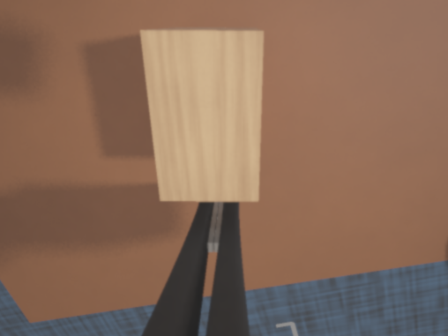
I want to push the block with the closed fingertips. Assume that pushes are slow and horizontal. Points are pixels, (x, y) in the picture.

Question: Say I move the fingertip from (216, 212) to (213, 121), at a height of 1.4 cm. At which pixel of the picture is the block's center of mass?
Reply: (214, 103)

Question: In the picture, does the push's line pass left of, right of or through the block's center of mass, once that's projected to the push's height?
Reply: Through it

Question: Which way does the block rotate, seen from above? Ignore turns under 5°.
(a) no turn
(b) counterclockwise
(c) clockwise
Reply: a
